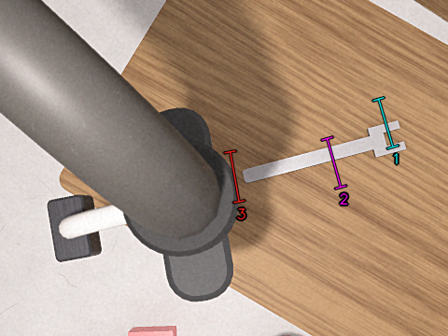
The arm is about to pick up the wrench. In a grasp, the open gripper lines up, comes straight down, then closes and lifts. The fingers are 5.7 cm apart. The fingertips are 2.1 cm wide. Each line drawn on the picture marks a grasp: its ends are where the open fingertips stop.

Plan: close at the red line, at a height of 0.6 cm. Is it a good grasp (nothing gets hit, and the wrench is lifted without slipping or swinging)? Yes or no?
No
